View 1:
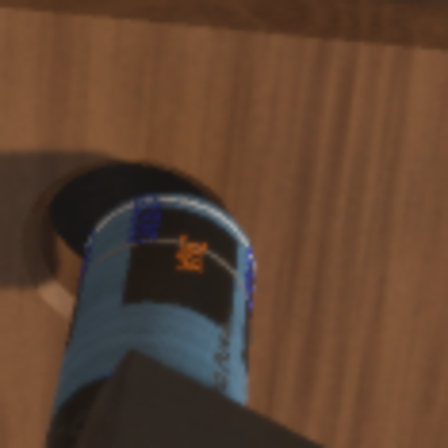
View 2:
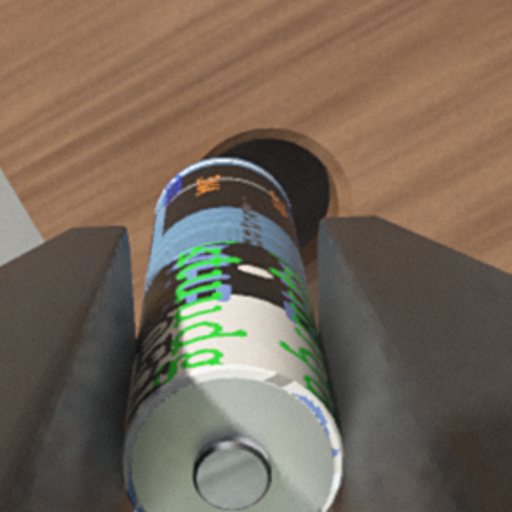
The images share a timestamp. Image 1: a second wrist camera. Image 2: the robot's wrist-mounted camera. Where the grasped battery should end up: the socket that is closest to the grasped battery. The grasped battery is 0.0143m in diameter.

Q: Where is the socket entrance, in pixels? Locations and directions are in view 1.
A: (131, 250)

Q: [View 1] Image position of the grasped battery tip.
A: (169, 264)

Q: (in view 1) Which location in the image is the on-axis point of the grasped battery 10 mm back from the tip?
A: (160, 330)

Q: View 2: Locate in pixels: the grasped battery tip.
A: (222, 223)

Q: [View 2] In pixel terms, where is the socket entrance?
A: (266, 213)

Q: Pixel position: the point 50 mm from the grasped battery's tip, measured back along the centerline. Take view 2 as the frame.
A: (231, 468)

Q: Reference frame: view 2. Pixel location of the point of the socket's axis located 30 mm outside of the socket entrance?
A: (303, 304)

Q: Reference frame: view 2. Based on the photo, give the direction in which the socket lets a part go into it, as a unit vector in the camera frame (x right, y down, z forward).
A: [-0.02, -0.33, 0.94]

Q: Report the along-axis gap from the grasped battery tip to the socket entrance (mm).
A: 7.6 mm

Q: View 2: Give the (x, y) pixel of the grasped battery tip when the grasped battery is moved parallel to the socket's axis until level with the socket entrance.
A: (218, 204)

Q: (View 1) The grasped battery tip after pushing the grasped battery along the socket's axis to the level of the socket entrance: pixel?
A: (175, 214)

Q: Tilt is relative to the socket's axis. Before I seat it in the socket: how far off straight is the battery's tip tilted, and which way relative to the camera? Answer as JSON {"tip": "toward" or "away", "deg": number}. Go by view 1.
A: {"tip": "away", "deg": 4}

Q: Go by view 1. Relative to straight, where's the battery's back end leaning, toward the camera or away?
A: It's leaning toward the camera.

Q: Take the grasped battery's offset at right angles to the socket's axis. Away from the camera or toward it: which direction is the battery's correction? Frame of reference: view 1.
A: Away from the camera.

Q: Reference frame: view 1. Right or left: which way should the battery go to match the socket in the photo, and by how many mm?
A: Left, 3.4 mm
